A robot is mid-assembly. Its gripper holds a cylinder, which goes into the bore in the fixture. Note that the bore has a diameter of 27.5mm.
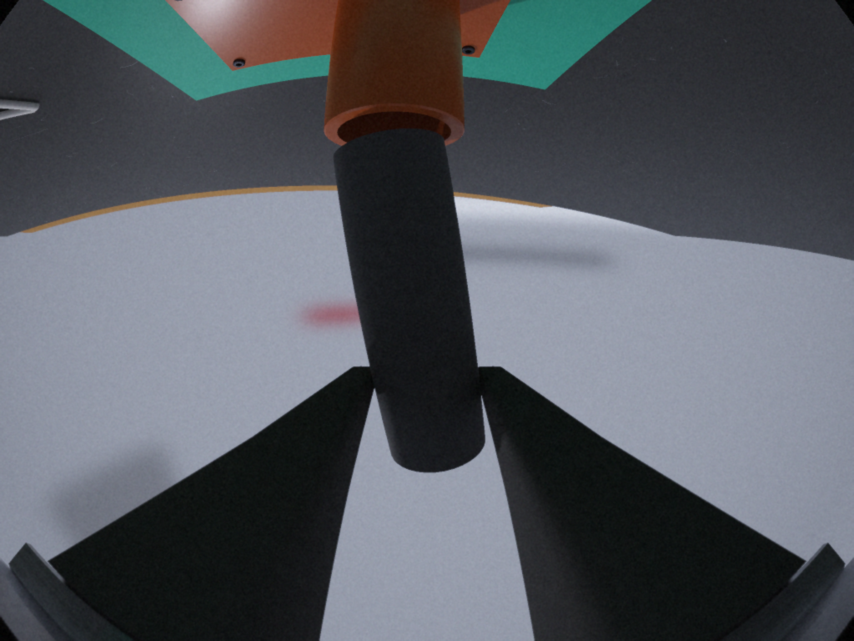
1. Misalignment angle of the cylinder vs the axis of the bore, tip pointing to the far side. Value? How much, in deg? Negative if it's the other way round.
1.4

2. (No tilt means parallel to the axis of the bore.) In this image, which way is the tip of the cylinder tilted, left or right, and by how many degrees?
Left, 8.9 degrees

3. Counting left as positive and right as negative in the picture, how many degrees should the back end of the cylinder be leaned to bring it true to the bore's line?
8.9°

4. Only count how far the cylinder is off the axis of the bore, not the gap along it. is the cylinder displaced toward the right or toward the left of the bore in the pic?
toward the left

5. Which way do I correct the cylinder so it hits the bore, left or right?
right

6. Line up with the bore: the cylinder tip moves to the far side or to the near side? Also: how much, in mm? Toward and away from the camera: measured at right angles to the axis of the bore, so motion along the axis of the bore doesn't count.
0 mm
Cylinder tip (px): x=388, y=150
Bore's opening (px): x=394, y=133
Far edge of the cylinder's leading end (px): x=389, y=165
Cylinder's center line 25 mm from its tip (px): x=404, y=249
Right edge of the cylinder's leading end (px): x=443, y=143
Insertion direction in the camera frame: [0.00, -0.97, -0.22]
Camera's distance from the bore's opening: 8.2 cm
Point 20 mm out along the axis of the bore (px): x=393, y=212
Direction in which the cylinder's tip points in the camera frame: [-0.16, -0.96, -0.21]
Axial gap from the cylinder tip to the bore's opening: 4 mm
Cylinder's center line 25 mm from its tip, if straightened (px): x=388, y=251
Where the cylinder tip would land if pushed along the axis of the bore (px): x=389, y=134
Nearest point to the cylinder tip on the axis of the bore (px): x=393, y=149
